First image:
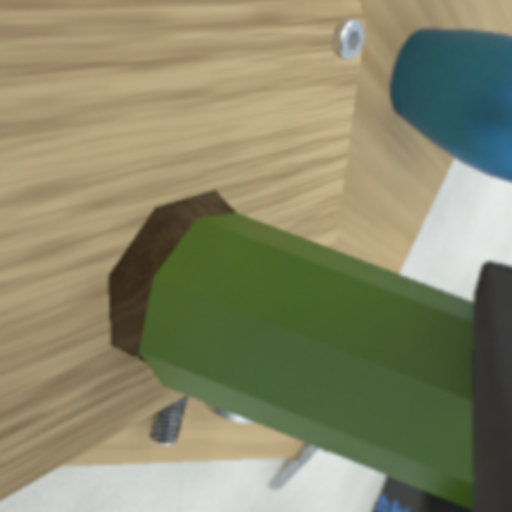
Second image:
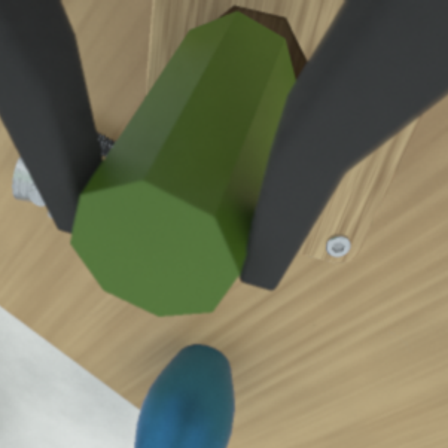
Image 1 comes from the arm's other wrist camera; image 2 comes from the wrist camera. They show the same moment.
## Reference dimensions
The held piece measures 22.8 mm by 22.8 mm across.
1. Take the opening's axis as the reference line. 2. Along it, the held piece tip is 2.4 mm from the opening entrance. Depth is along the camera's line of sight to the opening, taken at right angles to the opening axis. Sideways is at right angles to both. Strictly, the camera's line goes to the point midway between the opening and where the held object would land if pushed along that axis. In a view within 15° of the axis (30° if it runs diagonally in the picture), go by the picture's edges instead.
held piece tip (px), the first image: (200, 298)
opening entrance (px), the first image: (184, 280)
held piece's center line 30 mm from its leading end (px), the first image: (411, 380)
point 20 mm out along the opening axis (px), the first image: (308, 343)
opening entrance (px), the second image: (245, 81)
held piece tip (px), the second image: (234, 84)
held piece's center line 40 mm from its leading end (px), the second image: (172, 214)
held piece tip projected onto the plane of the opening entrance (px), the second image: (236, 80)
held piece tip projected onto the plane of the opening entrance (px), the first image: (186, 291)
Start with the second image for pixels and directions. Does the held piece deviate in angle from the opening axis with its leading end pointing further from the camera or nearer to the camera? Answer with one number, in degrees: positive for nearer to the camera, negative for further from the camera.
11.0
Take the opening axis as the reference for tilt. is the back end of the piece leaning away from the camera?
yes
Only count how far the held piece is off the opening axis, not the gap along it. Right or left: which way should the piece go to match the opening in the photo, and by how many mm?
Right, 1.5 mm
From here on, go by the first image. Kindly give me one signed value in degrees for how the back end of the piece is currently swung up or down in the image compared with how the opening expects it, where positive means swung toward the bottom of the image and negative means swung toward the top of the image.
-5.7°
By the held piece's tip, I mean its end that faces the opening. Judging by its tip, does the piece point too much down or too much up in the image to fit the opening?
down
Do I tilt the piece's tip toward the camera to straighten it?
No.
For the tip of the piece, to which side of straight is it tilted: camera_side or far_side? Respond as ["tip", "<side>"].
["tip", "camera_side"]
